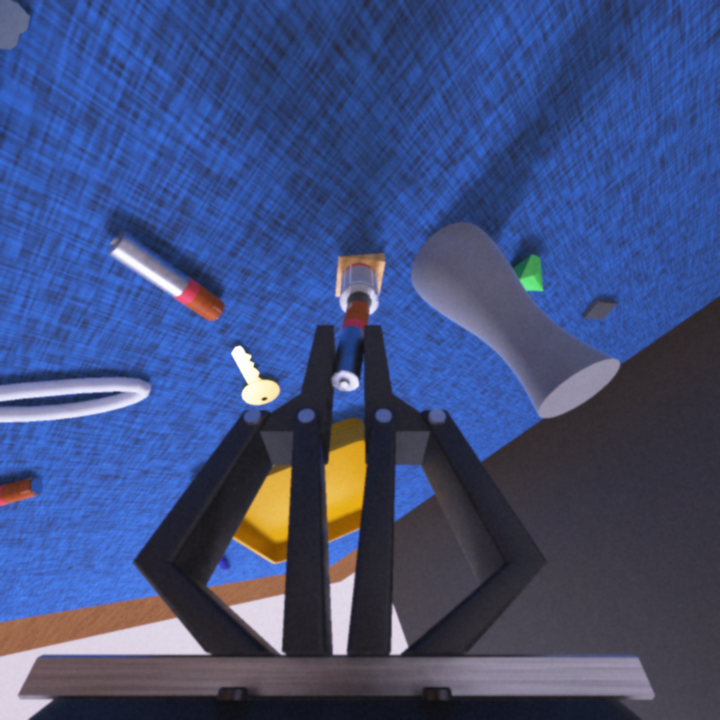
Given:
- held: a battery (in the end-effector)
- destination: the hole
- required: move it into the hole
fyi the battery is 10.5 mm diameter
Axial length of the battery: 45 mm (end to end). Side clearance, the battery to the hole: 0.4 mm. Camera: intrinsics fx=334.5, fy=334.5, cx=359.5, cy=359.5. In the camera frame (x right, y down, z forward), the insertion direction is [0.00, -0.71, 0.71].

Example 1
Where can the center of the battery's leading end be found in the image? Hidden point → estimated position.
[358, 309]
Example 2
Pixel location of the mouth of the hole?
[359, 302]
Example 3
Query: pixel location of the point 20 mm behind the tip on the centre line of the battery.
[352, 338]
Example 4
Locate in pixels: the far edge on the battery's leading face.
[358, 319]
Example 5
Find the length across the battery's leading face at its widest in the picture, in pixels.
23
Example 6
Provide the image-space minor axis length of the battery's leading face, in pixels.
18
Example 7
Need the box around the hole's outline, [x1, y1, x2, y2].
[347, 291, 371, 311]
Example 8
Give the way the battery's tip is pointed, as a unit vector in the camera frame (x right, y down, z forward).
[0.10, -0.68, 0.72]
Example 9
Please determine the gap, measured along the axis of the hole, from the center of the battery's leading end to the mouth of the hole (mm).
7
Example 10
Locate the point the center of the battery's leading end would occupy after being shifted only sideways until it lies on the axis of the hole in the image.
[359, 310]
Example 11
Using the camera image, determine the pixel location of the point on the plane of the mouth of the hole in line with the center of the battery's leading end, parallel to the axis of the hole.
[358, 301]
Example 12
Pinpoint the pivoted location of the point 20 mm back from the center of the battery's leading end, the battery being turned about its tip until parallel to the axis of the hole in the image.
[357, 339]
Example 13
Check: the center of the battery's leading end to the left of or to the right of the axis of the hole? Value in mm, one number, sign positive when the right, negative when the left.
0
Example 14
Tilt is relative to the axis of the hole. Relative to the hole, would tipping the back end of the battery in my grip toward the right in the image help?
Yes
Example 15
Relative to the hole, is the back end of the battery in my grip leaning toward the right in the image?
No
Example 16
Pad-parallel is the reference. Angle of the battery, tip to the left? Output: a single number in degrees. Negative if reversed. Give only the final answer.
-6
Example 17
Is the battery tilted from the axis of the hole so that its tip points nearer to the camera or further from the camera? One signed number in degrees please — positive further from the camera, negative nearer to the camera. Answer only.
1
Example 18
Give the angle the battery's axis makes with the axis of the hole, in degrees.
6
